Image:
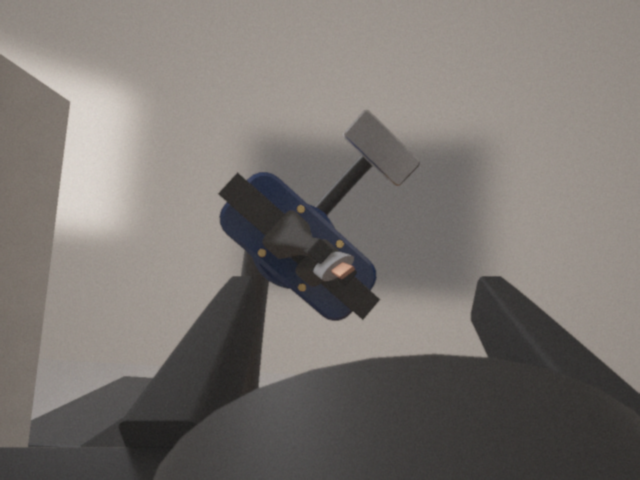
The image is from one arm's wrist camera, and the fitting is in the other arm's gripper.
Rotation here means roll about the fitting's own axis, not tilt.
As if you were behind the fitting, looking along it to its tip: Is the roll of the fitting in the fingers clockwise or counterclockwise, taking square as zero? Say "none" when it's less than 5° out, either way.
Counterclockwise
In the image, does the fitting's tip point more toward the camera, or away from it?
Toward
